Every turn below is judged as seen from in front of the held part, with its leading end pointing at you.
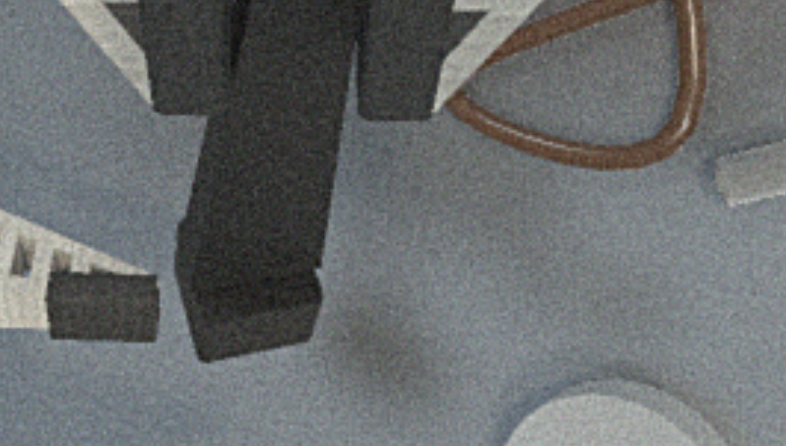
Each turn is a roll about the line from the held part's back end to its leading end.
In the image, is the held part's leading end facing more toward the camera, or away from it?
away
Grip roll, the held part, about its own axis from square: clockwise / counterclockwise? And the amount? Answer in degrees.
clockwise, 18.1 degrees
